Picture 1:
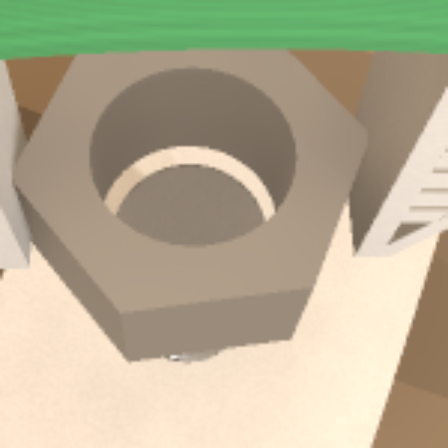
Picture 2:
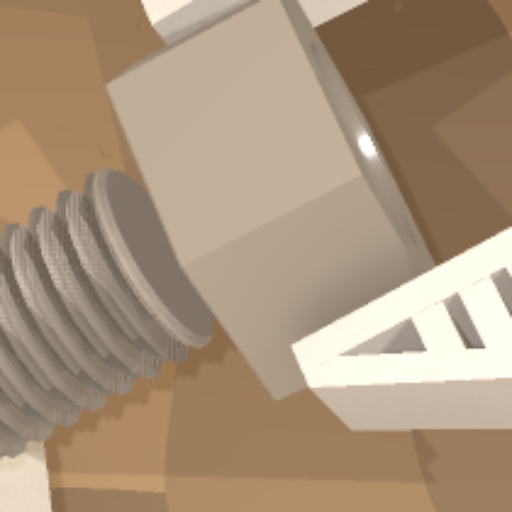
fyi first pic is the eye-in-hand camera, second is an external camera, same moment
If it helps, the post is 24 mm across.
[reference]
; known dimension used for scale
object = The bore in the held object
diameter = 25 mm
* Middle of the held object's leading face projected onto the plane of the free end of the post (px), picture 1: (188, 234)

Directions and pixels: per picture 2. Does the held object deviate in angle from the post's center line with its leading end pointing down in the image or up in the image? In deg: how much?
4° up

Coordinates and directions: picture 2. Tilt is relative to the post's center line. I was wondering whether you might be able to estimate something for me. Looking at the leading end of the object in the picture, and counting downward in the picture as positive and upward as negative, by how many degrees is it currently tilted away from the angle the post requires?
-4°
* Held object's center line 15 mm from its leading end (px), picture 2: (319, 165)
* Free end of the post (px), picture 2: (161, 253)

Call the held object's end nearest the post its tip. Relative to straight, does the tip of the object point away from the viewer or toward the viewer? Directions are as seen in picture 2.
toward

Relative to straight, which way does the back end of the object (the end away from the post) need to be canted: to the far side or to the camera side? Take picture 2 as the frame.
Camera side
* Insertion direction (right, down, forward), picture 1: [-0.07, 0.12, 0.99]
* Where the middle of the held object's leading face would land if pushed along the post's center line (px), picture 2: (159, 250)

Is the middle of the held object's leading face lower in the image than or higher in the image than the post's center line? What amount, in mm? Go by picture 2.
0.3 mm higher
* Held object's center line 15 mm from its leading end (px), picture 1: (191, 172)
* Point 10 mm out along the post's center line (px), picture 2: (235, 208)
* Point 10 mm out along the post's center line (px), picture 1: (190, 210)
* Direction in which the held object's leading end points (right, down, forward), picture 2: [-0.87, 0.44, 0.22]
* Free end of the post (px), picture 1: (190, 233)
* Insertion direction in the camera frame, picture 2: [-0.82, 0.49, 0.29]
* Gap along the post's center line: 5.5 mm
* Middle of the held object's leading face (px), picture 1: (188, 222)
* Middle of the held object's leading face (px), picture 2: (200, 226)
